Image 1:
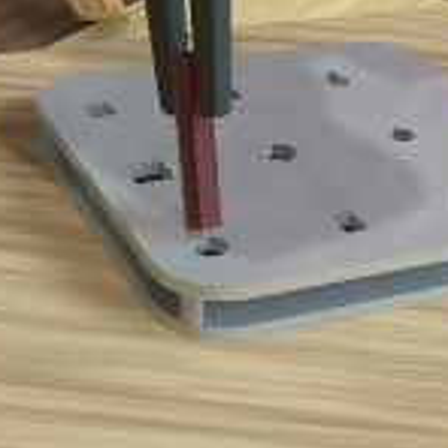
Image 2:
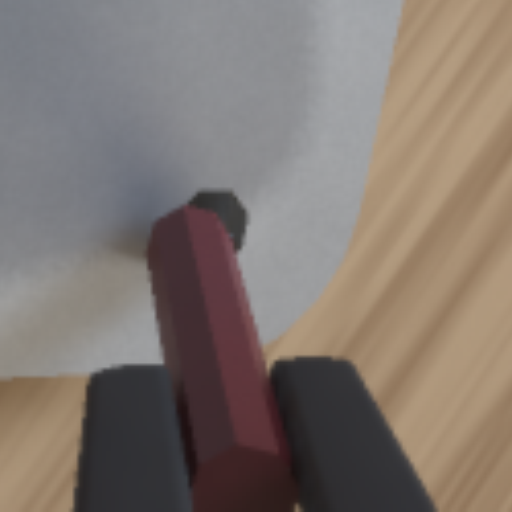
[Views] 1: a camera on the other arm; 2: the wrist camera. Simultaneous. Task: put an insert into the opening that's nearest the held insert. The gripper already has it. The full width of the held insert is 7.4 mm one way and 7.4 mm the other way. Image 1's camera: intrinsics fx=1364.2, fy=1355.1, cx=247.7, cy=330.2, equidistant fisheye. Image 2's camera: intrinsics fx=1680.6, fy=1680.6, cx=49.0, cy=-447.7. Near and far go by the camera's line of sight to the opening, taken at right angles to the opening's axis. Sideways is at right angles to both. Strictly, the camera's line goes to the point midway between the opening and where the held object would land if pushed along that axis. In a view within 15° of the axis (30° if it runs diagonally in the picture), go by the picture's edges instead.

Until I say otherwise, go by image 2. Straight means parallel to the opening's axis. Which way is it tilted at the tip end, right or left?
right
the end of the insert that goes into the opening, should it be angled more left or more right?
left
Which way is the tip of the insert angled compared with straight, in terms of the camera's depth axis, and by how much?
Away from the camera, 17.1°
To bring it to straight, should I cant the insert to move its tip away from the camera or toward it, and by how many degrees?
Tip toward the camera, 17.1°
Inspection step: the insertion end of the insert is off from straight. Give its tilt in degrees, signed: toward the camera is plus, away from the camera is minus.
-17.1°
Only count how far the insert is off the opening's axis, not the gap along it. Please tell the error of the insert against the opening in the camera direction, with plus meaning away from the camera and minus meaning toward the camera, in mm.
-2.8 mm
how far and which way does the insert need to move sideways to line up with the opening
2.2 mm right
